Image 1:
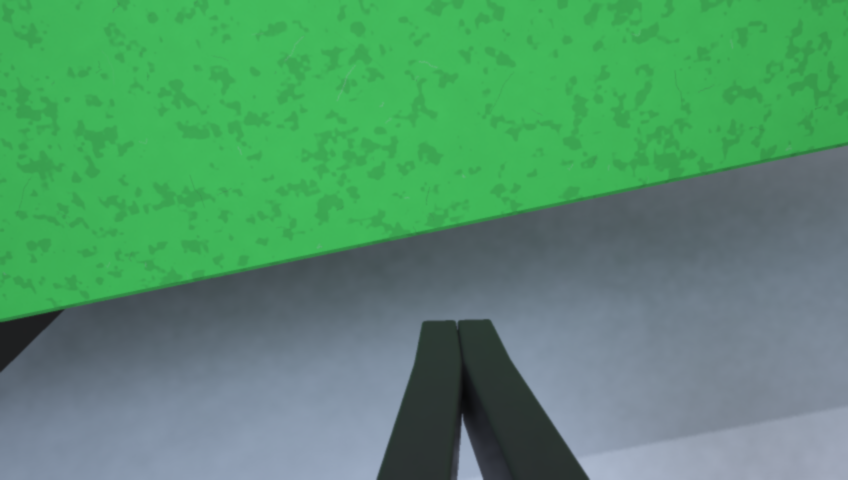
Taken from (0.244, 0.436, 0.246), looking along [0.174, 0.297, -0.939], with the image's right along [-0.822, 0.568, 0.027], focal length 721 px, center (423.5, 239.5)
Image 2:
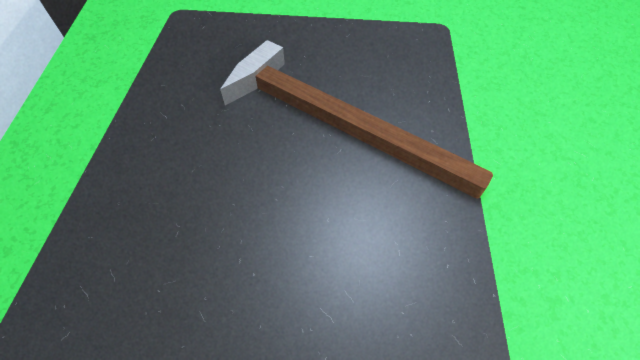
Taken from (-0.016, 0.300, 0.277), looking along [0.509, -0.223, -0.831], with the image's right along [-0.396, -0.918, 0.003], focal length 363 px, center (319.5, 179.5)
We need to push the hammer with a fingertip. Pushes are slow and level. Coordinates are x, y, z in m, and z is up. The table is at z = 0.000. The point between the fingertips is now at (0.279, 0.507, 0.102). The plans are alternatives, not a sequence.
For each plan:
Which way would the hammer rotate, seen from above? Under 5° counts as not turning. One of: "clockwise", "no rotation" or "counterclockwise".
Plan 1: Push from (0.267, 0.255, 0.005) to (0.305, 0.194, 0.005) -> counterclockwise
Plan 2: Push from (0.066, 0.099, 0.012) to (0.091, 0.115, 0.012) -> no rotation
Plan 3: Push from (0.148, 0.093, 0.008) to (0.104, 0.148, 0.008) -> clockwise
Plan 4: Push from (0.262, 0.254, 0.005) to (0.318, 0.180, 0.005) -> counterclockwise
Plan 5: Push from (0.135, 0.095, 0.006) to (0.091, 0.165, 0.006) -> clockwise
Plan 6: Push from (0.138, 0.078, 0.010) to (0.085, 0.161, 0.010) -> clockwise
